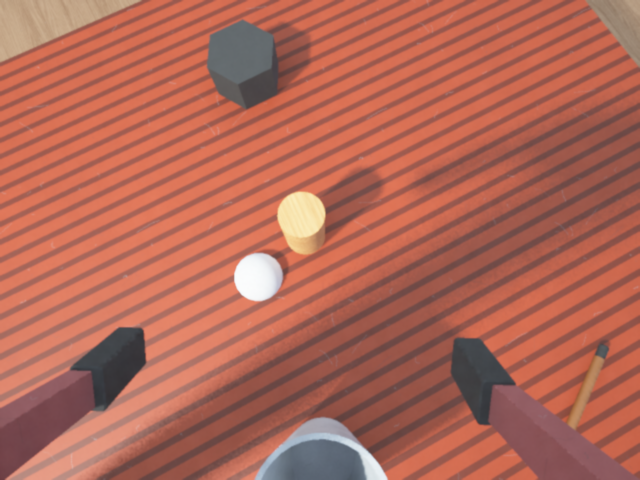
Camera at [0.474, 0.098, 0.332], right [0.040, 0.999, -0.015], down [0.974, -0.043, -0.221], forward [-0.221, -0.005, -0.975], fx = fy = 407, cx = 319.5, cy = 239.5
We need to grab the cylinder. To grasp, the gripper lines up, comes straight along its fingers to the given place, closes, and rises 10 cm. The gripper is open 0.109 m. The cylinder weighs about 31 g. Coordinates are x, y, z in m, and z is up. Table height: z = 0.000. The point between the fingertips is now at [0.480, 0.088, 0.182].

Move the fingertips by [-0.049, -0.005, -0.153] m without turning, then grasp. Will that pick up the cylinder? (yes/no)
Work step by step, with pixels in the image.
Open fingertips: [230, 272] and [375, 277]
Their height above the table: 0.029 m
Way in: clear.
Between the pads: nothing. They close 0.017 m to the side of it.
Answer: no

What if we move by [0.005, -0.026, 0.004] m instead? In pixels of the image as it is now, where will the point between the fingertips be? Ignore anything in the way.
[222, 370]

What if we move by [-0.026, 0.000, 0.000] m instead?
[295, 277]
